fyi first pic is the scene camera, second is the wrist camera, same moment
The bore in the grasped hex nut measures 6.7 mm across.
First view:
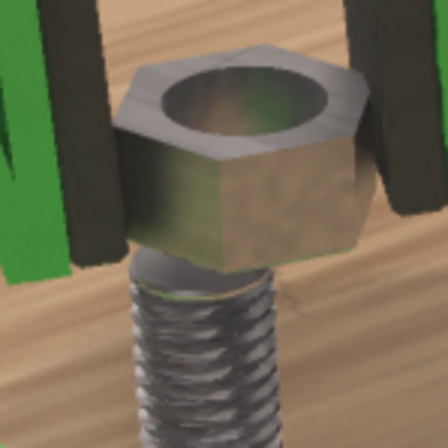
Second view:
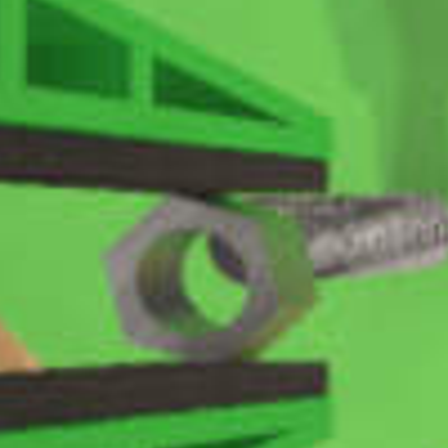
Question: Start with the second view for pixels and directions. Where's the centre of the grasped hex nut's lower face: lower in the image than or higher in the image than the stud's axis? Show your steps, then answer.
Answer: Leading end at (236, 275), stud at (249, 243)
Gap along the axis ≈ 1.6 mm
Pushed straight on, it lands at (251, 274)
Its miss has a component of 30.6 px down in the image
Scale that way ≈ 15.37 px/mm
Offset = 30.6 / 15.37 = 2.0 mm
Final answer: lower
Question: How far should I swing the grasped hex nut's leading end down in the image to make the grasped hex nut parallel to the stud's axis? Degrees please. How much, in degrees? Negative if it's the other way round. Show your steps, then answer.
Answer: Leading end at (236, 275)
10 mm back along its center line: (144, 288)
If it were straight, that would be at (139, 285)
The difference has a component of 3.5 px down in the image
At about 16.92 px/mm, that's 3.5 / 16.92 = 0.2 mm
Its rear end leans asin(0.2 / 10) = 1° that way, so its leading end points up in the image
Final answer: +1
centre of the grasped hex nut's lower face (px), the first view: (248, 217)
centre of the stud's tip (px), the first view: (200, 258)
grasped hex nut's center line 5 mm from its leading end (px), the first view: (244, 102)
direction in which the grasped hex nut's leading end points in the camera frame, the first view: [0.01, 0.89, 0.46]
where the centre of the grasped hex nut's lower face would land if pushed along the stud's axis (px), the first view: (250, 253)
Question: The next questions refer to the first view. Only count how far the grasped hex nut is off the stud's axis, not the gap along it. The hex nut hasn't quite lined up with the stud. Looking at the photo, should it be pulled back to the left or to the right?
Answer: It should be pulled back to the left.
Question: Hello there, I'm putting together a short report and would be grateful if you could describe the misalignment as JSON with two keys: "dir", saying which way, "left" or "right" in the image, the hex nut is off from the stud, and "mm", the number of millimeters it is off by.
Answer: {"dir": "right", "mm": 2.0}
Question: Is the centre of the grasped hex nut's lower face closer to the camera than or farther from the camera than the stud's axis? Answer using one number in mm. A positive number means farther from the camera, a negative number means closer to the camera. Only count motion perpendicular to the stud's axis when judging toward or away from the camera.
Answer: +0.2
